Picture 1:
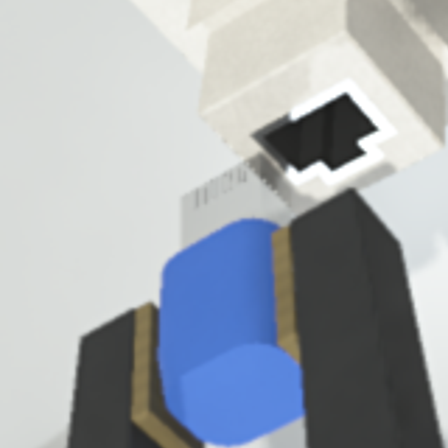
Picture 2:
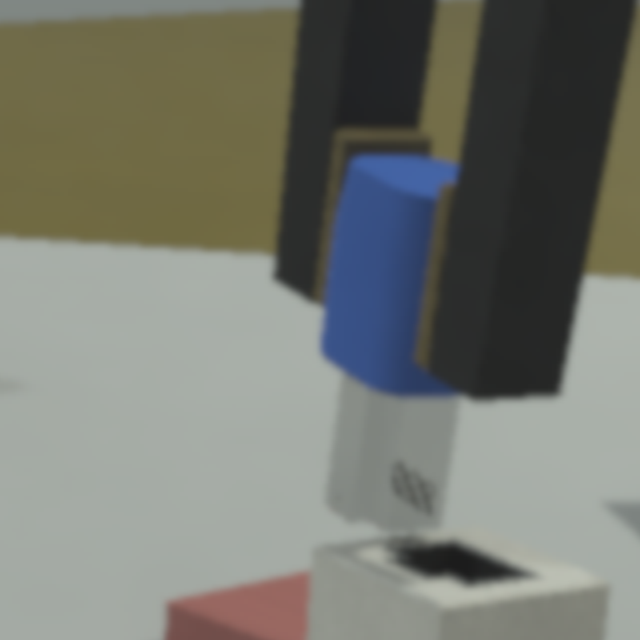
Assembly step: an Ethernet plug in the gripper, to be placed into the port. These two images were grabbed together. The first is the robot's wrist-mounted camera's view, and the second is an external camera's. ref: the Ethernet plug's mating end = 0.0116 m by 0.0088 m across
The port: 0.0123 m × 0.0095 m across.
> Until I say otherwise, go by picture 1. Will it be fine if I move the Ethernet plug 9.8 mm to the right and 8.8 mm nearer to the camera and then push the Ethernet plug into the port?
Not yet. Swing the Ethernet plug's tail end 5° to the left and 4° further from the camera, pivoting on its tip. Twist it 3° anticlockwise, as seen from its tail end. Then make that move, and push it straight in.
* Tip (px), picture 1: [235, 191]
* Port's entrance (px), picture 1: [322, 133]
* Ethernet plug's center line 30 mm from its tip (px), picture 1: [241, 364]
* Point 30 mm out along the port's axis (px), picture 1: [311, 317]
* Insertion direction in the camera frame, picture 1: [0.05, -0.74, 0.67]
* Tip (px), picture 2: [382, 511]
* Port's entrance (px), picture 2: [461, 562]
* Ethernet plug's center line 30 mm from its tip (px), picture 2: [423, 226]
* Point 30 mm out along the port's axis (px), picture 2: [485, 261]
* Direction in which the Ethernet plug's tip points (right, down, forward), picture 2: [-0.17, 0.91, 0.38]
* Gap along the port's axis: 1.9 mm
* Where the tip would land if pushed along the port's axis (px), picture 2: [381, 528]
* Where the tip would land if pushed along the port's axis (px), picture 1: [236, 181]

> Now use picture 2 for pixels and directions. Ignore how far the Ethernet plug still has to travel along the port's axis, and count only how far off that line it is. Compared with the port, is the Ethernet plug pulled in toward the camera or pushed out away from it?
Pushed out

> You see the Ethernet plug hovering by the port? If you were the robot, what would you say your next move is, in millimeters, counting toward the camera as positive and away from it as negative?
+10.2 mm
